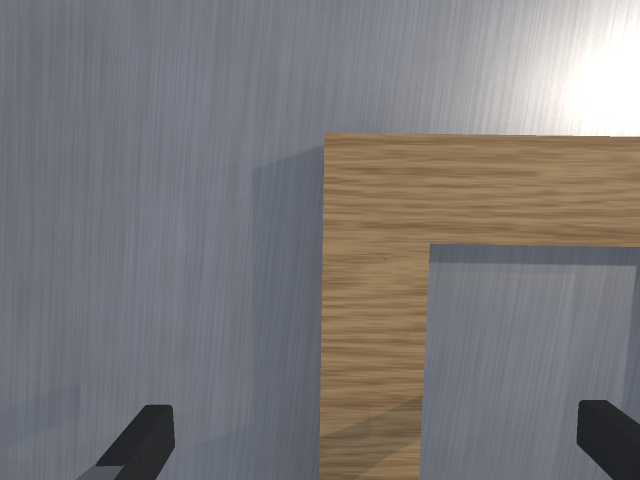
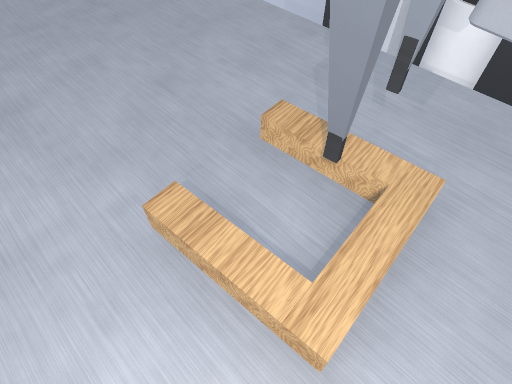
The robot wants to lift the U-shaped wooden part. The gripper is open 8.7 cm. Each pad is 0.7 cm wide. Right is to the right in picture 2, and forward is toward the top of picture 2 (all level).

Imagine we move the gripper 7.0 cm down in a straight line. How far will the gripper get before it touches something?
About 5.5 cm
